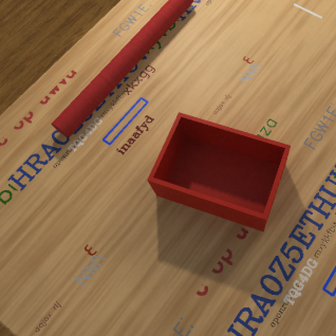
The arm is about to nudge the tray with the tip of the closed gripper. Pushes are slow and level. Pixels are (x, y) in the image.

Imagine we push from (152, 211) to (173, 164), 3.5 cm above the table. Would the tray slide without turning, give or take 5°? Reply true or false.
false

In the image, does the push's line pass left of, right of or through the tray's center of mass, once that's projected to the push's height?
Left of it

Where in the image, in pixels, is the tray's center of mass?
(221, 173)

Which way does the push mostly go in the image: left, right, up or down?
up
